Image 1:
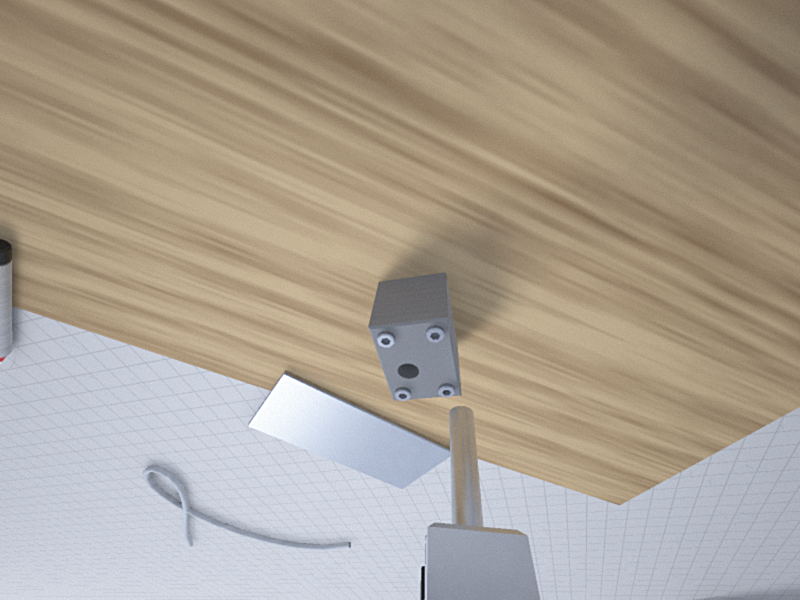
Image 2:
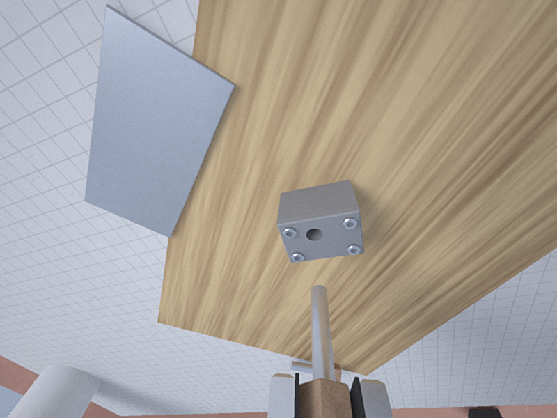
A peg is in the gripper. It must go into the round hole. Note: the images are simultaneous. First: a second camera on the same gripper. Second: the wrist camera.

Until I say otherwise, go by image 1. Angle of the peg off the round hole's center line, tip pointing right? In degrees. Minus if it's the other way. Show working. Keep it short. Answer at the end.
Tip at (461, 413)
30 mm back along its center line: (466, 507)
If it were straight, that would be at (468, 507)
The difference has a component of 2.1 px left
At about 3.78 px/mm, that's 2.1 / 3.78 = 0.6 mm
Its tail end leans asin(0.6 / 30) = 1° that way, so its tip points right
Answer: 1

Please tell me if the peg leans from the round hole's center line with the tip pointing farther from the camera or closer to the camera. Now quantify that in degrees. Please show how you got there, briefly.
If it were straight, the peg would be seen about 53° from end-on
It's seen about 53° from end-on
Its tail end leans 53 - 53 = 0°
Answer: 0°
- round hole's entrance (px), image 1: (408, 371)
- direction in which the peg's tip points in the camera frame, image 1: [0.09, -0.58, 0.81]
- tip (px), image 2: (318, 290)
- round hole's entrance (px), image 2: (314, 234)
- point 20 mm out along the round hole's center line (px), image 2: (316, 264)
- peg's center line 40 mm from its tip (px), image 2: (324, 384)
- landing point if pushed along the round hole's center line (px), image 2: (316, 260)
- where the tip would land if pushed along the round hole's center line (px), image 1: (458, 371)
